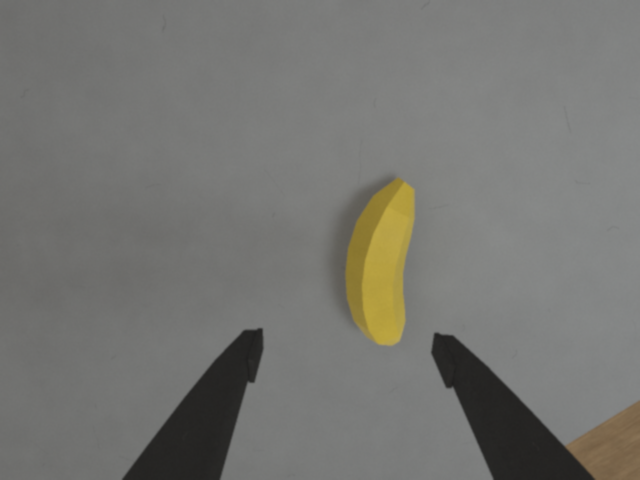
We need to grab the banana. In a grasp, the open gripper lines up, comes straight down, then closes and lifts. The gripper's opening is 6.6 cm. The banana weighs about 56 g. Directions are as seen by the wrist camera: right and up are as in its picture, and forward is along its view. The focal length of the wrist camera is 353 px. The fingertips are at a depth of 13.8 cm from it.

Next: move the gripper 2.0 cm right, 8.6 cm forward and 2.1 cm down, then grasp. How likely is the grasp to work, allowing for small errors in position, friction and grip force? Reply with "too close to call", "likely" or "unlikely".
too close to call
